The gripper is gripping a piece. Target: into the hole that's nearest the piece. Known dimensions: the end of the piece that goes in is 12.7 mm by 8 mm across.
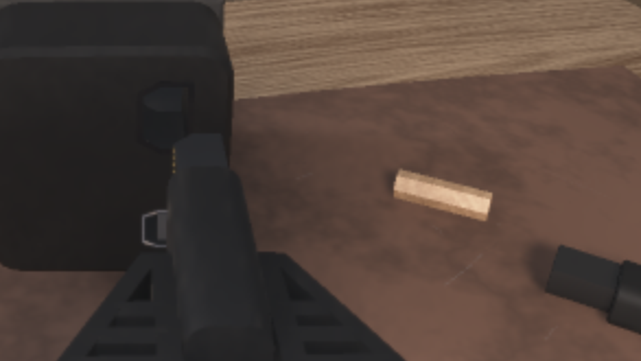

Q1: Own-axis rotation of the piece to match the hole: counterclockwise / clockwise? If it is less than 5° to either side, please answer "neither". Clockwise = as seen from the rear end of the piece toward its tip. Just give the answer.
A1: neither

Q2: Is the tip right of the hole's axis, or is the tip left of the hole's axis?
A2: right

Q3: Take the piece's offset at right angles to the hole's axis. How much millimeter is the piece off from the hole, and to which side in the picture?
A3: 4.6 mm to the right

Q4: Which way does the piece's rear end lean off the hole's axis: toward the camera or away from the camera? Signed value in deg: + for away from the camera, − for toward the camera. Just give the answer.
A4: -2

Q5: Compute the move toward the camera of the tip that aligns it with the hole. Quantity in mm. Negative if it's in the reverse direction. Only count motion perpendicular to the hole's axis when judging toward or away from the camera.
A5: -0.6

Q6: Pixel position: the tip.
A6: (196,165)

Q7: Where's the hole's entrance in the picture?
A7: (165,118)

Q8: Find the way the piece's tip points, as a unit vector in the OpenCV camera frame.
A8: [0.01, -0.56, 0.83]

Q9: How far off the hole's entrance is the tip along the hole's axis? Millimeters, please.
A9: 21.1 mm

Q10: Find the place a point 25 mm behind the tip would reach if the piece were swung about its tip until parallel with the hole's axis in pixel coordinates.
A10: (207,245)

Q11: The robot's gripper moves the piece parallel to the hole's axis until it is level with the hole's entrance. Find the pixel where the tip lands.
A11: (188,112)
